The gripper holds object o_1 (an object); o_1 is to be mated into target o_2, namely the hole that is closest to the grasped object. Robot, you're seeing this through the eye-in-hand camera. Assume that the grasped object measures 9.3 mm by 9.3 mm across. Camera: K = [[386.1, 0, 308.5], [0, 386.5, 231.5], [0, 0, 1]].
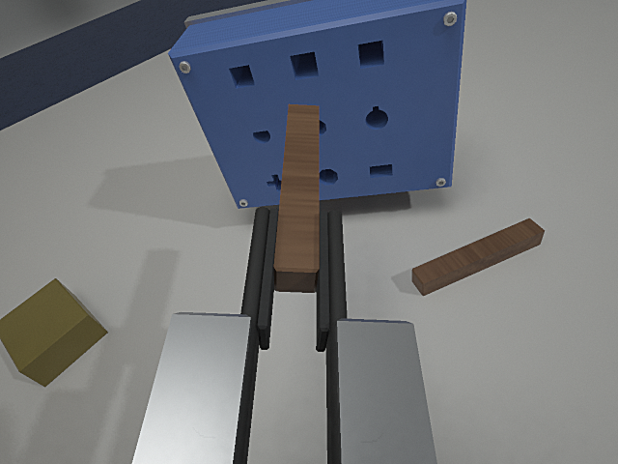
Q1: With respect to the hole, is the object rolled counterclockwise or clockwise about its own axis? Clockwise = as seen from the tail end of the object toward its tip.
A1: Clockwise
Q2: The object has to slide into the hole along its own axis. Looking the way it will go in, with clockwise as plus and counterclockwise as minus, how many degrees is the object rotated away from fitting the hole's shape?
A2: +15°
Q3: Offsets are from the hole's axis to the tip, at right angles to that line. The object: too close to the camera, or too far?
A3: Too close
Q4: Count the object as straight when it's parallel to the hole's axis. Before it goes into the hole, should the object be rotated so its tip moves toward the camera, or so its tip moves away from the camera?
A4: It should be rotated so its tip moves away from the camera.
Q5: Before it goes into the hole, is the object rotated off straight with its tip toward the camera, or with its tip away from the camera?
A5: It's rotated with its tip toward the camera.
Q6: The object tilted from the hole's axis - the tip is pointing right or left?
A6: Left
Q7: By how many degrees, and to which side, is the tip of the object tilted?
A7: 4° to the left
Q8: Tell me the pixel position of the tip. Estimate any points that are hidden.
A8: [303, 117]
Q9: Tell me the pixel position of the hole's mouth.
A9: [304, 66]
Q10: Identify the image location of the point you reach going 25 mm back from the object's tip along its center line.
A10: [300, 170]
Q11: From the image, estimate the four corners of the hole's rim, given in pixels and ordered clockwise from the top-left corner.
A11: [289, 56], [314, 51], [319, 76], [295, 80]
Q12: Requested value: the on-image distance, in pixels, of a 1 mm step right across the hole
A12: 2.6
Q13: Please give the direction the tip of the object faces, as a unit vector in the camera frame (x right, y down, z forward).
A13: [0.02, -0.77, 0.64]
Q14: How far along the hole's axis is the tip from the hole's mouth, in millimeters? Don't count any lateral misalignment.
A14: 38 mm
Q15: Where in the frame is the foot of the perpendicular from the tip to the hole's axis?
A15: [295, 118]
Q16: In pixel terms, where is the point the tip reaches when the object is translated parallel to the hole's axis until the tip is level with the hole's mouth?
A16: [311, 64]
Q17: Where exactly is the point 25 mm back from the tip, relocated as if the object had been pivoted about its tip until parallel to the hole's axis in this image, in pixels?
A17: [295, 165]
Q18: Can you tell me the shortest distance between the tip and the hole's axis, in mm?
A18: 3 mm
